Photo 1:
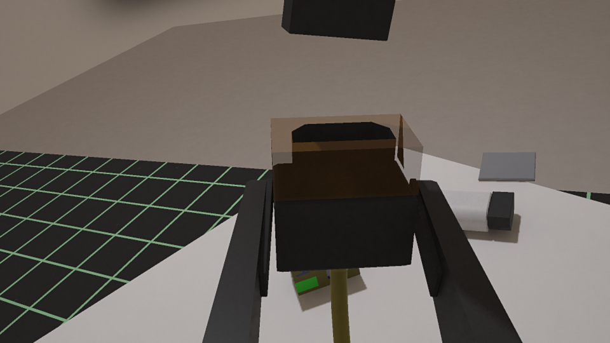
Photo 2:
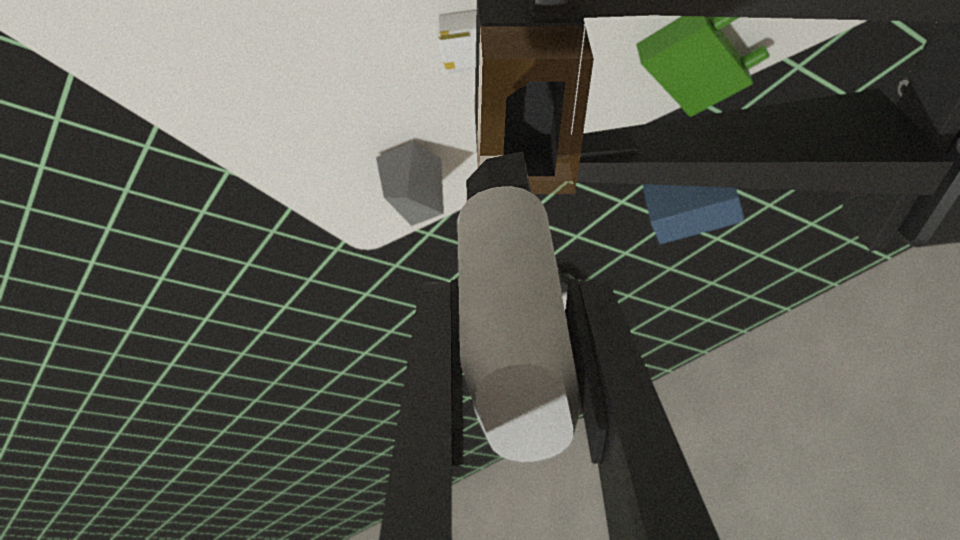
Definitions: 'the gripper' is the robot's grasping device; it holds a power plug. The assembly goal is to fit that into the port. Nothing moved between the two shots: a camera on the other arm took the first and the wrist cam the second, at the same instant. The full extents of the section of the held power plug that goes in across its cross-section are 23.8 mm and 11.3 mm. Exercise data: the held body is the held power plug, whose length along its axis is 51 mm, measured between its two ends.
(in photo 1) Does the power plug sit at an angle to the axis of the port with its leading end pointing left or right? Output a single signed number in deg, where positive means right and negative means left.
-8
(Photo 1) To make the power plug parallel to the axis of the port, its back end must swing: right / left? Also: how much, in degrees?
8° left
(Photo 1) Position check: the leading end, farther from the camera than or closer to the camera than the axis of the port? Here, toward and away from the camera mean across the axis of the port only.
farther
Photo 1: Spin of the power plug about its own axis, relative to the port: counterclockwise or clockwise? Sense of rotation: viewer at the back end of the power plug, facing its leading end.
counterclockwise
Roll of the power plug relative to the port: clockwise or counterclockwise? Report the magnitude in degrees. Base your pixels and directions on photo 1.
13° counterclockwise
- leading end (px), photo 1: (331, 32)
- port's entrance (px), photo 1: (341, 131)
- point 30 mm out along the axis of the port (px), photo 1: (344, 1)
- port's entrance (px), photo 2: (532, 131)
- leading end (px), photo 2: (504, 210)
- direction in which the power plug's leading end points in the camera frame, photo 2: [-0.03, -0.61, 0.79]
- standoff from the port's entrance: 2.22 cm
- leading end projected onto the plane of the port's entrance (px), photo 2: (498, 139)
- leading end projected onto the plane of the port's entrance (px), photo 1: (330, 121)
